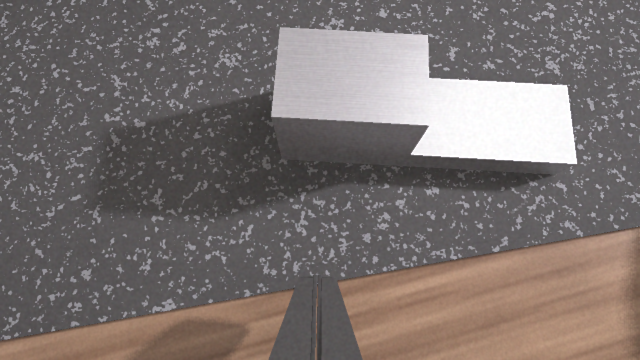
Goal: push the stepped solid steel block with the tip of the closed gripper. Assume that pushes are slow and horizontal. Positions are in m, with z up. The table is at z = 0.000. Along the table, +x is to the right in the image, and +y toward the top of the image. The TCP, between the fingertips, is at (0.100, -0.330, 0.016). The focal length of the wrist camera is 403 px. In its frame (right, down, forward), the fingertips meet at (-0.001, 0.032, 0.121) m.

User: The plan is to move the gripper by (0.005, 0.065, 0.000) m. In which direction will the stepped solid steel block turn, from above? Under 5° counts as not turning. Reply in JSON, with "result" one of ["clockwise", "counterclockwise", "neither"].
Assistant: {"result": "clockwise"}

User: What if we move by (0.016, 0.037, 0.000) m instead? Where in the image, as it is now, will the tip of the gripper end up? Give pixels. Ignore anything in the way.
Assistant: (365, 169)

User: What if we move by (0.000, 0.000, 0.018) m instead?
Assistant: (317, 285)

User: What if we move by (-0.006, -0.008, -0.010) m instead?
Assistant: (298, 312)

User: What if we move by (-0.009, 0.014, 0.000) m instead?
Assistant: (287, 240)
